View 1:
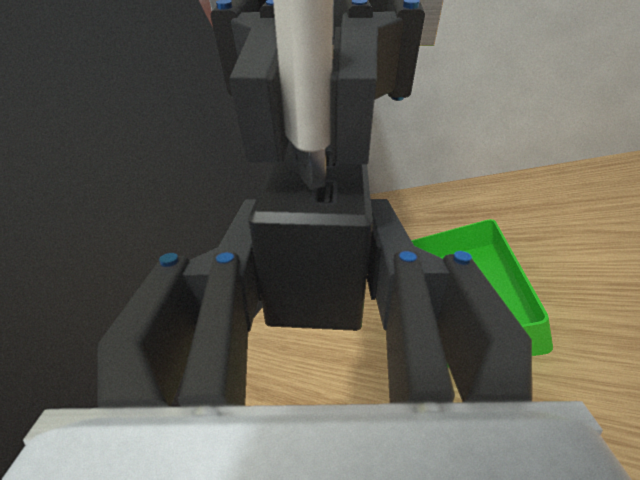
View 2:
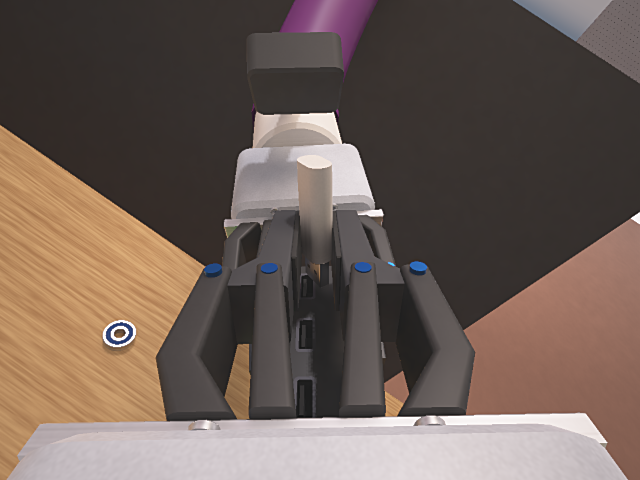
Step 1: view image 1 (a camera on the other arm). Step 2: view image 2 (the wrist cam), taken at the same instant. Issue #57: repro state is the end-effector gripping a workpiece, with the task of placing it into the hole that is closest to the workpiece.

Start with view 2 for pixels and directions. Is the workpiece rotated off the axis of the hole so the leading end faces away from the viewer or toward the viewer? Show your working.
Leading end at (317, 278)
50 mm back along its center line: (314, 163)
If it were straight, that would be at (315, 172)
The difference has a component of 9.9 px away from the viewer
At about 1.46 px/mm, that's 9.9 / 1.46 = 6.8 mm
Its back end leans asin(6.8 / 50) = 8° that way, so its leading end points toward the viewer
=> toward

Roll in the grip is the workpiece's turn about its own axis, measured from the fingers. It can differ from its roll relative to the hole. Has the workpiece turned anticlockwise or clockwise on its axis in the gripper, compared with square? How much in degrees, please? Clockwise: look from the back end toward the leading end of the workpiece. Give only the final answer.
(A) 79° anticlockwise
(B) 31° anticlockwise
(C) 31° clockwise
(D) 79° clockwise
B

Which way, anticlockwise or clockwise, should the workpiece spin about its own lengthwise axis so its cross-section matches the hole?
clockwise
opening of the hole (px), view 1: (324, 191)
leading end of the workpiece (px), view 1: (308, 177)
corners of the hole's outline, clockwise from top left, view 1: (317, 181), (334, 182), (332, 203), (314, 202)
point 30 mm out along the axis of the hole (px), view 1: (324, 81)
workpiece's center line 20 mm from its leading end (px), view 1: (306, 108)
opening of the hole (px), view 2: (306, 285)
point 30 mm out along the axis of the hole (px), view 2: (304, 231)
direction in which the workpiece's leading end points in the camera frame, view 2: [0.01, 0.84, 0.54]
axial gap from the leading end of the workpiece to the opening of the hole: 4.6 mm
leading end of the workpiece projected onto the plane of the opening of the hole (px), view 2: (317, 285)
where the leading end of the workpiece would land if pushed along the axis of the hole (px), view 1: (309, 191)
